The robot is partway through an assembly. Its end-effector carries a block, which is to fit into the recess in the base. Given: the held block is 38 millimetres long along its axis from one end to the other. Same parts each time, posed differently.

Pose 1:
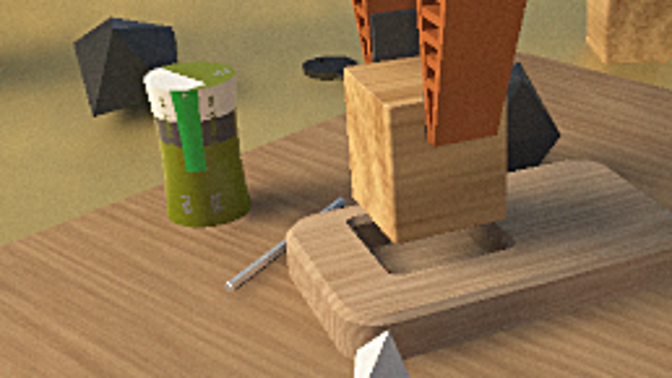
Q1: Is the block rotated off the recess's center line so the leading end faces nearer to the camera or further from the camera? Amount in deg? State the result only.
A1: 0°
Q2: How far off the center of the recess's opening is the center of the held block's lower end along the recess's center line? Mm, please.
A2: 7.8 mm

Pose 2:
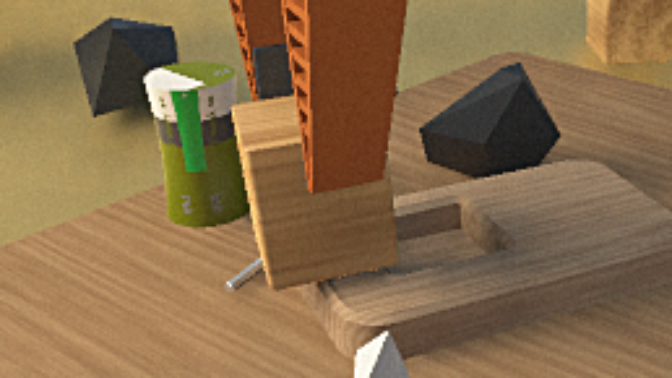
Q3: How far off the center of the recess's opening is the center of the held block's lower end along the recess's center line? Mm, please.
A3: 2.8 mm

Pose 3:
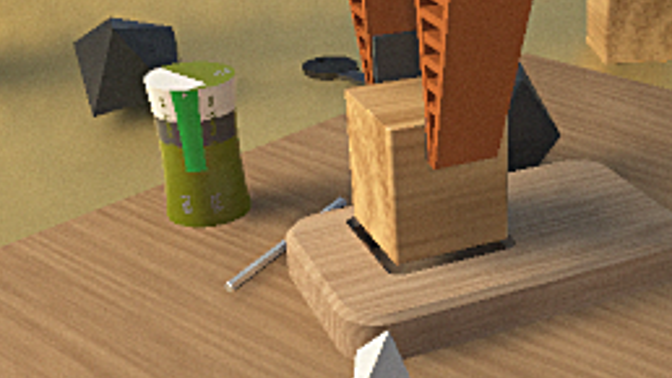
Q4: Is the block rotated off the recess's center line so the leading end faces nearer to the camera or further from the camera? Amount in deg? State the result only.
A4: 0°
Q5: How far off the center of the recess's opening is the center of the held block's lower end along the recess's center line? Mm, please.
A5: 1.9 mm

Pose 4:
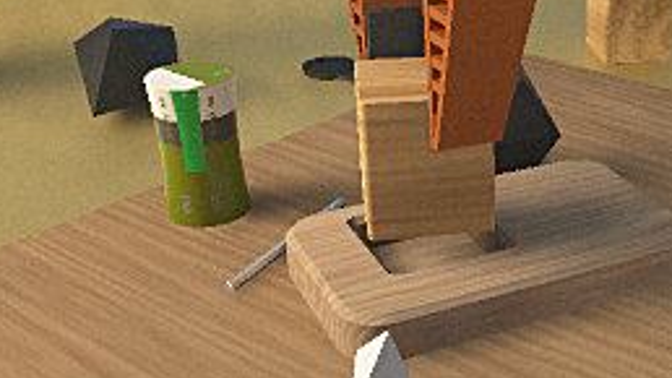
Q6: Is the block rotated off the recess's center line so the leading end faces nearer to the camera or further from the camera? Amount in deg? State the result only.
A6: 0°
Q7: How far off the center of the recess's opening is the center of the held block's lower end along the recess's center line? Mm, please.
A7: 8.5 mm

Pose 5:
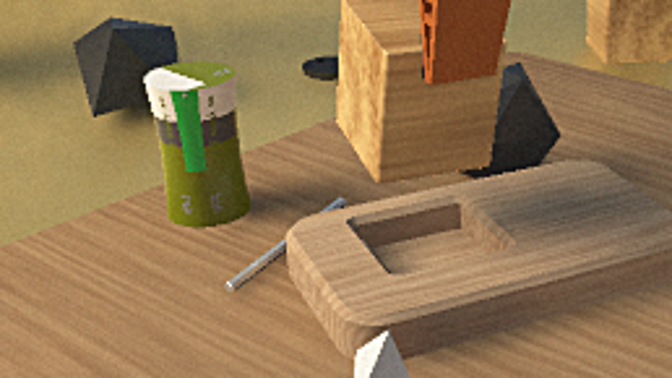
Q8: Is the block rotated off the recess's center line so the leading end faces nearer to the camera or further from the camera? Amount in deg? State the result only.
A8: 10° further
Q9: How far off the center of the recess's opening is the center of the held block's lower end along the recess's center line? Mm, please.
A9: 23.4 mm

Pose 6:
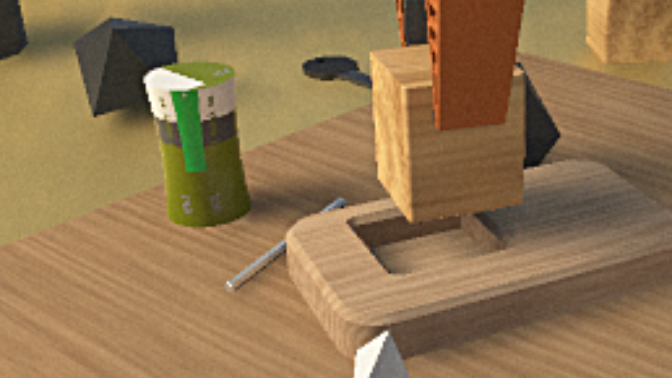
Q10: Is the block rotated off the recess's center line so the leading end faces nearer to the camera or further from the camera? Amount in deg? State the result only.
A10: 0°
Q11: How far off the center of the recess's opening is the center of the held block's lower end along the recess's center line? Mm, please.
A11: 9.2 mm

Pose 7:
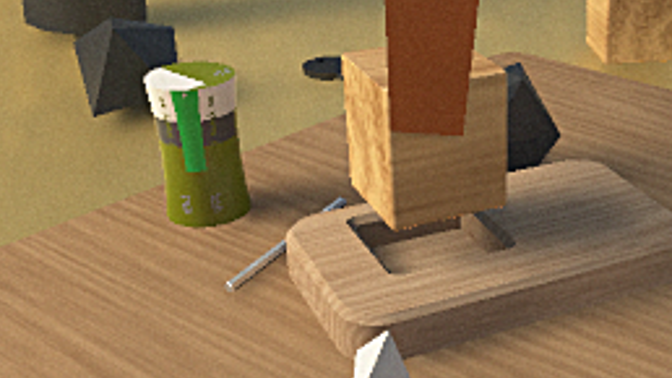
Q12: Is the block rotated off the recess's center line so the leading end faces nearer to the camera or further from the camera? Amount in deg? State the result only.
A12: 0°
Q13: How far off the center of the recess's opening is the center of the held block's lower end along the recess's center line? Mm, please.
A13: 11.8 mm

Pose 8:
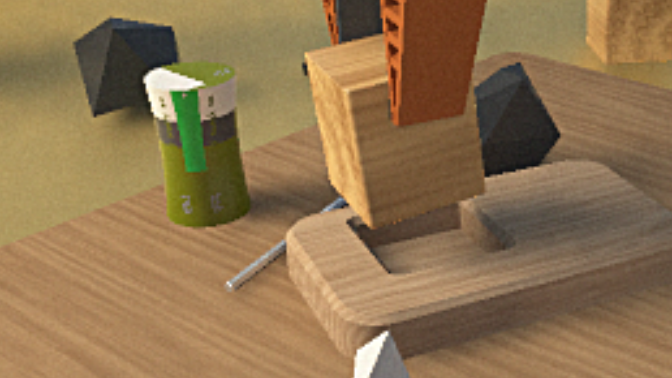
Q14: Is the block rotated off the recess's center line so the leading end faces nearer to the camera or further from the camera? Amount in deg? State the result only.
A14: 2° further
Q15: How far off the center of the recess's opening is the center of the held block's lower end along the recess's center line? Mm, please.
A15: 15.0 mm
